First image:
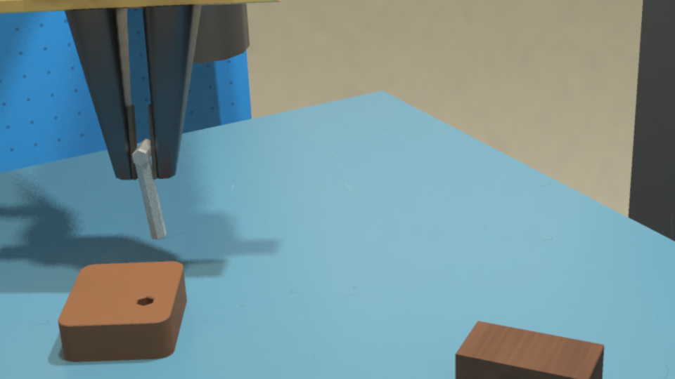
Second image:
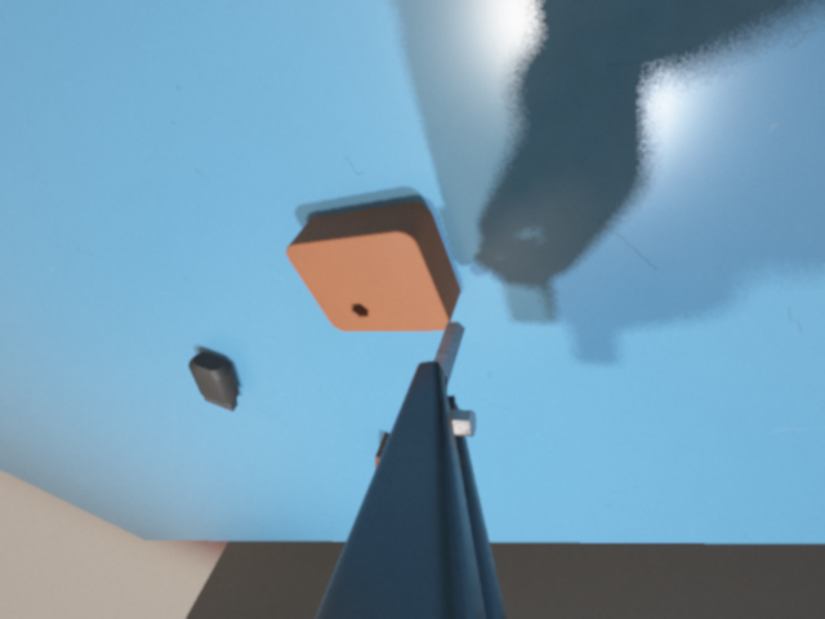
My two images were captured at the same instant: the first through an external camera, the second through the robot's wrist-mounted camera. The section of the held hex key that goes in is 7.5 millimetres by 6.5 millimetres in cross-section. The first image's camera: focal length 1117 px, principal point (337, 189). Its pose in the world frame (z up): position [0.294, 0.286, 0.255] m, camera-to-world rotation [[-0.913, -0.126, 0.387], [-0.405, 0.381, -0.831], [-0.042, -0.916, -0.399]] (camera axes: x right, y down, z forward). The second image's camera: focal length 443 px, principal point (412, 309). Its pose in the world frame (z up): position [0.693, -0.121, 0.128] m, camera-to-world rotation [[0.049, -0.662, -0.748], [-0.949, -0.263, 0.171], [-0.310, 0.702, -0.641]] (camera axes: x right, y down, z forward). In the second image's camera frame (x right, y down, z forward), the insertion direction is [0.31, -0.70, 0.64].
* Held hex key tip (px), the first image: (159, 236)
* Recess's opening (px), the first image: (145, 300)
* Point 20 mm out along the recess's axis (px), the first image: (139, 260)
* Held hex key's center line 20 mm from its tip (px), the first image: (150, 197)
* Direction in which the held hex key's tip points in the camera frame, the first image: [0.15, 0.93, 0.33]
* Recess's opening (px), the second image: (359, 310)
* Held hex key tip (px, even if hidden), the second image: (455, 327)
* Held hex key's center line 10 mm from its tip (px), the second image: (448, 347)
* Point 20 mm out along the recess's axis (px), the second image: (339, 347)
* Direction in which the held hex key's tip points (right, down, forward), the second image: [0.29, -0.62, 0.73]
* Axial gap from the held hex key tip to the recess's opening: 9.5 mm
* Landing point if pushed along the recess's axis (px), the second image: (461, 309)
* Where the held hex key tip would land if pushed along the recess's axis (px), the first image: (161, 254)

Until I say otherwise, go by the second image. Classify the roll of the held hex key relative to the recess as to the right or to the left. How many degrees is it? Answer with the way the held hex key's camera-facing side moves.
2 degrees right

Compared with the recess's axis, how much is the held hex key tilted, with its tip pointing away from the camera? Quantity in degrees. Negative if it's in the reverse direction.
+7

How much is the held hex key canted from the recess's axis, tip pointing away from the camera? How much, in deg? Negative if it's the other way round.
+7

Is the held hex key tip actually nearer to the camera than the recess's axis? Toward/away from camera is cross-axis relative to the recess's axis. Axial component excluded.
Yes

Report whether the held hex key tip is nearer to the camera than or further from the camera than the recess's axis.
Nearer
